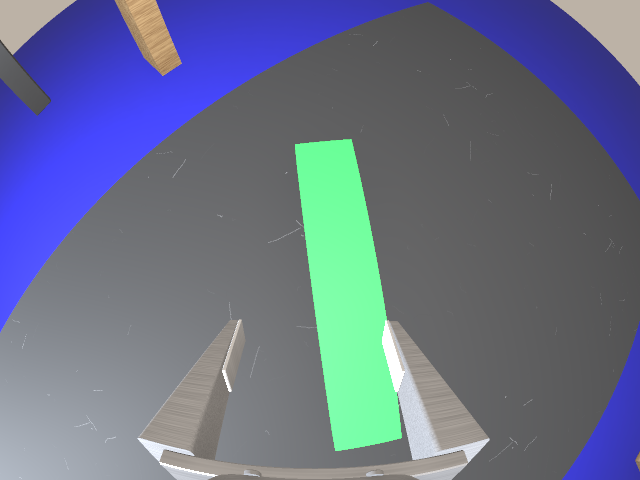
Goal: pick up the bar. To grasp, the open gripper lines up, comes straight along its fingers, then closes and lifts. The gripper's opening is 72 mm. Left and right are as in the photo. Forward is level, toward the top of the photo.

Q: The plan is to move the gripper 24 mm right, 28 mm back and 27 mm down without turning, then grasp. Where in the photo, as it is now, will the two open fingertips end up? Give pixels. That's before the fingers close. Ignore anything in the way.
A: (294, 375) and (411, 371)

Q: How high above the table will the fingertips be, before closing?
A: 12 mm

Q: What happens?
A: It's held firmly, and lifts cleanly.
